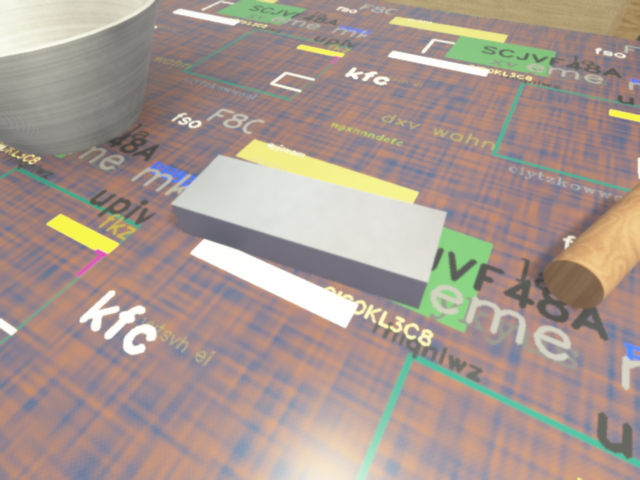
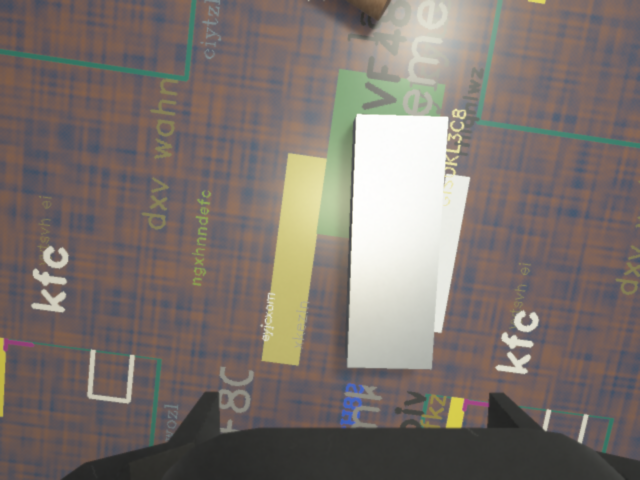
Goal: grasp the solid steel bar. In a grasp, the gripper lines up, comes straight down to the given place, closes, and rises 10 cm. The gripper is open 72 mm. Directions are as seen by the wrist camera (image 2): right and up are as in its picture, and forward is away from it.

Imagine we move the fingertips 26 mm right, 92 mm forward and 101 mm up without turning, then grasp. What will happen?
It swings in the fingers, since they grip too far from its center of mass.
